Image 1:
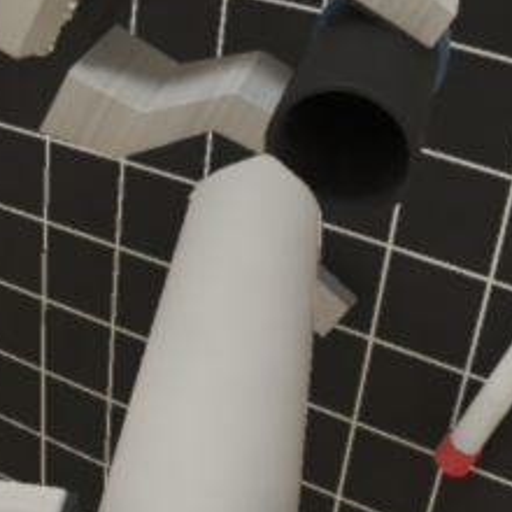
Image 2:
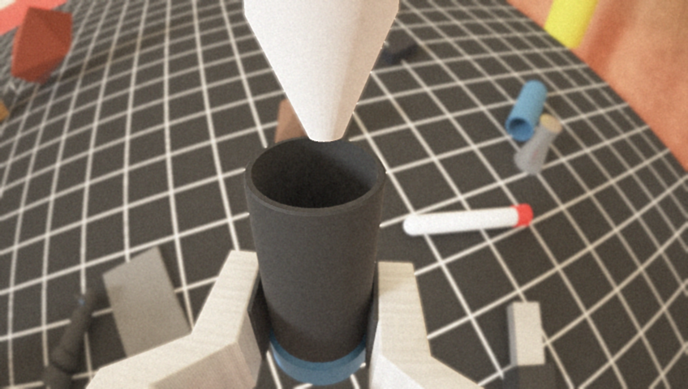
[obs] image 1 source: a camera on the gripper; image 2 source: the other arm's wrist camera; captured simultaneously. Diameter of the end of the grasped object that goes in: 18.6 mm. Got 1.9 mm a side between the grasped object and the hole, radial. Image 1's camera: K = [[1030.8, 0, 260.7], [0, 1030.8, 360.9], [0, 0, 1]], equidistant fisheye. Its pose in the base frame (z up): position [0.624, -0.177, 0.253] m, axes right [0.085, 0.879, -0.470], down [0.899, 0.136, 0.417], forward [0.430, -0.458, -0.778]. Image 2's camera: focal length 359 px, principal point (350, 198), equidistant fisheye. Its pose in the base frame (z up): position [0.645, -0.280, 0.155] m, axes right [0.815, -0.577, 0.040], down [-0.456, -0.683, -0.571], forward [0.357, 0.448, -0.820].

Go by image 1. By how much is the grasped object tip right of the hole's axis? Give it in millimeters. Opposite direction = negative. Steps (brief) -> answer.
Tip at (265, 167), hole at (340, 155)
Gap along the axis ≈ 11.6 mm
Pushed straight in, it lands at (280, 136)
Its miss has a component of 61.7 px left
Scale that way ≈ 6.23 px/mm
Offset = 61.7 / 6.23 = 9.9 mm
Answer: -9.9
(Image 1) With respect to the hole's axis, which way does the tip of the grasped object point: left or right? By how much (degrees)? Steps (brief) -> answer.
Tip at (265, 167)
50 mm back along its center line: (226, 372)
If it were straight, that would be at (167, 363)
The difference has a component of 57.5 px right
At about 8.96 px/mm, that's 57.5 / 8.96 = 6.4 mm
Its back end leans asin(6.4 / 50) = 7° that way, so its tip points left
Answer: 7° left
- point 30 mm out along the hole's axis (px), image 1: (305, 248)
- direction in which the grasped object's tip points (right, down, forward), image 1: [0.09, -0.61, 0.79]
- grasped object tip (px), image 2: (325, 135)
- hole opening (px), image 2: (314, 167)
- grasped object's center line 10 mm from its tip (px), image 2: (323, 62)
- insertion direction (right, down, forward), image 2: [-0.04, 0.79, 0.61]
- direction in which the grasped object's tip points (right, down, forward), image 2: [0.01, 0.86, 0.51]
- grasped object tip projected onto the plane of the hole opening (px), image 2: (325, 202)
